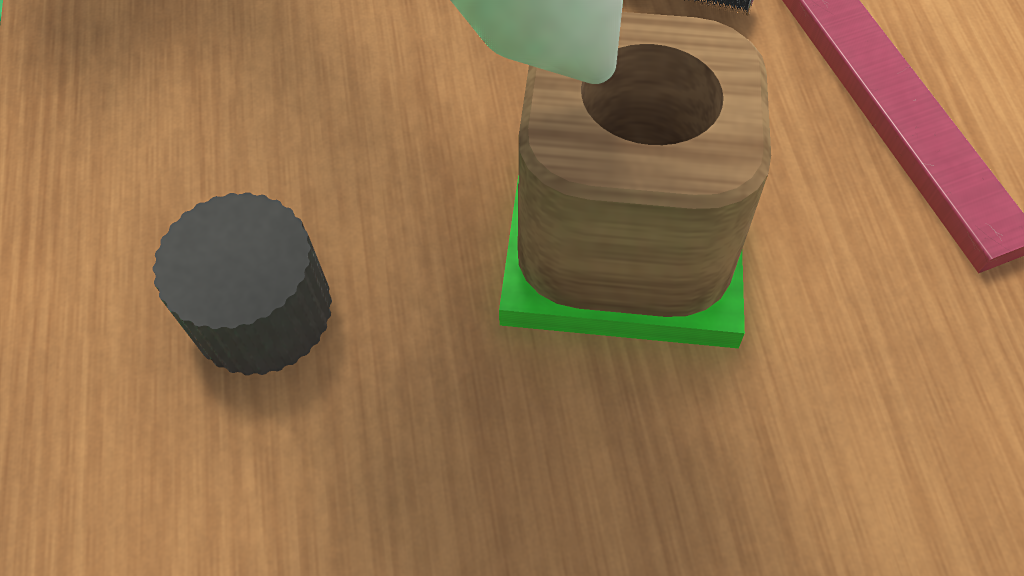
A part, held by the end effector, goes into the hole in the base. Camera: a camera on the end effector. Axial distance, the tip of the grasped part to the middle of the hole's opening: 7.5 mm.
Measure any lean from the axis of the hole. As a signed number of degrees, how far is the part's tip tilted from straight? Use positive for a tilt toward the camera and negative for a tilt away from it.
-16.2°
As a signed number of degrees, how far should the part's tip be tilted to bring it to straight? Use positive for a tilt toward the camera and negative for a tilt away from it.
+16.2°
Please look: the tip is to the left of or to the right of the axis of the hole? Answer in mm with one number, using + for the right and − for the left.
-9
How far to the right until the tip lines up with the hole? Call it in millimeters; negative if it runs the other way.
9
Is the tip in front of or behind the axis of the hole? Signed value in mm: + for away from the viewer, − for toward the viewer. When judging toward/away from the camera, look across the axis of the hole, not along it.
-4
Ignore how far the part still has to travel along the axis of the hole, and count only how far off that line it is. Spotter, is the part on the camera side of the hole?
Yes
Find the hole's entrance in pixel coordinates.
[651, 92]
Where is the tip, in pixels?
[599, 68]
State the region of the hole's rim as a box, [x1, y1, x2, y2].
[581, 44, 722, 145]
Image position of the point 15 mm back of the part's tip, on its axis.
[561, 10]
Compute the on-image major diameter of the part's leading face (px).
37 px
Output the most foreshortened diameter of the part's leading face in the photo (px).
28 px
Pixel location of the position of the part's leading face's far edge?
[599, 52]
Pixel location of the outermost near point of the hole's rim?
[646, 144]
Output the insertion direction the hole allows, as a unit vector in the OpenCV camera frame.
[0.00, 0.56, 0.83]
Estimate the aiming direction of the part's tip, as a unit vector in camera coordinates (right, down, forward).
[0.42, 0.33, 0.84]
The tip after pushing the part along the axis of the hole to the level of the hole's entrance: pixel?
[595, 103]
